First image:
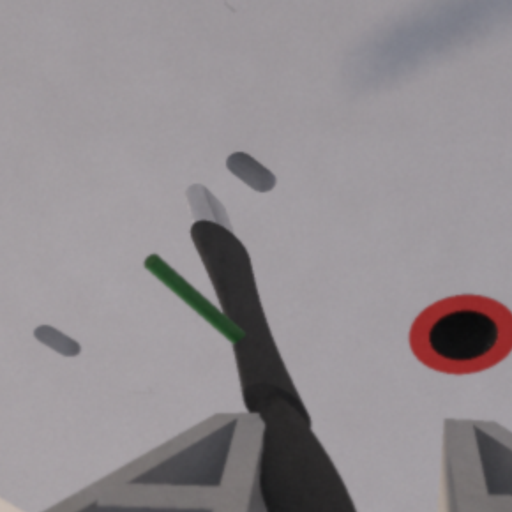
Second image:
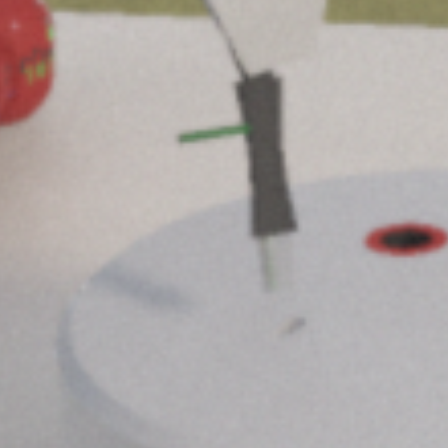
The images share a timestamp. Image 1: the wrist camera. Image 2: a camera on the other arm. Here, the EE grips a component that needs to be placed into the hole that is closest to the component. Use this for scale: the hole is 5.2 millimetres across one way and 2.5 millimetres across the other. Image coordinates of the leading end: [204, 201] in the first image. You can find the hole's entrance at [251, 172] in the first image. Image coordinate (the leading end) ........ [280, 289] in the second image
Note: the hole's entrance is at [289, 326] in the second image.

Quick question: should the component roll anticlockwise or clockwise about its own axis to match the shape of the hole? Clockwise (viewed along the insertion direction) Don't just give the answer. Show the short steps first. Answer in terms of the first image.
Across its leading end, its midline runs from [195, 207] to [214, 194]
Matched to the hole, that would run from [197, 209] to [212, 193]
So it's rolled about 13° clockwise
Answer: anticlockwise
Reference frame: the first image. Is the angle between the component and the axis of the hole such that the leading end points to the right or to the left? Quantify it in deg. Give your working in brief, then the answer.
Leading end at [204, 201]
30 mm back along its center line: [303, 483]
If it were straight, that would be at [166, 494]
The difference has a component of 135.6 px to the right
At about 16.27 px/mm, that's 135.6 / 16.27 = 8.3 mm
Its back end leans asin(8.3 / 30) = 16° that way, so its leading end points to the left
Answer: 16° left
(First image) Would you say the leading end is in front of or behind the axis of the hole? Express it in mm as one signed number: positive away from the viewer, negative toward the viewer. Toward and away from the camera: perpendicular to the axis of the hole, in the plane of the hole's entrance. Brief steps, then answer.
The first image: leading end at [204, 201], hole at [251, 172]
The second image: leading end at [280, 289], hole at [289, 326]
Let g be the gap along the axis, d the offset away from the first image's camera, and s the offset to the right in the first image
s ≈ -3.7 mm
In the first image it looks 2.7 mm out along the axis: 0.58 g + 0.82 d + 0.03 s = 2.7
In the second image it looks 4.2 mm out along the axis: 0.91 g + 0.03 d + 0.42 s = 4.2
Solving: g = 6.4 mm, d = -1.1 mm
Answer: -1.1
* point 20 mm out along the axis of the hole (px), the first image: [239, 327]
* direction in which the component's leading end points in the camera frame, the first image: [-0.29, -0.58, 0.76]
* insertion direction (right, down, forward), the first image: [-0.02, -0.59, 0.81]
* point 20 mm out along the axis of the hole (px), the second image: [279, 164]
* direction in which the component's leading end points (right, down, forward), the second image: [0.10, 0.99, 0.13]
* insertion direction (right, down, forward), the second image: [0.06, 0.91, 0.40]
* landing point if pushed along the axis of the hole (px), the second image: [283, 340]
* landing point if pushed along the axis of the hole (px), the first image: [210, 157]
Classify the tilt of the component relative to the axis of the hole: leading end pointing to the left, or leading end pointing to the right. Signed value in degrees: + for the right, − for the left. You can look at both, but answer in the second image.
2
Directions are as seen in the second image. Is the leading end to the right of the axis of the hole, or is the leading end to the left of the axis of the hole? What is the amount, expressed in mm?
0.8 mm left
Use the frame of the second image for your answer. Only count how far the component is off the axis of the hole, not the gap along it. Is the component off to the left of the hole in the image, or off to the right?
It's off to the left.
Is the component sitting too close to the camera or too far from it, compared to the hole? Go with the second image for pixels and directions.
Too close
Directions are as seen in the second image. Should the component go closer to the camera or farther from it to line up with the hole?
Farther
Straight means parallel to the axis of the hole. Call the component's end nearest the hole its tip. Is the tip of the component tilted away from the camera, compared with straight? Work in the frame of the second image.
No
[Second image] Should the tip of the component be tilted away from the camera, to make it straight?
Yes
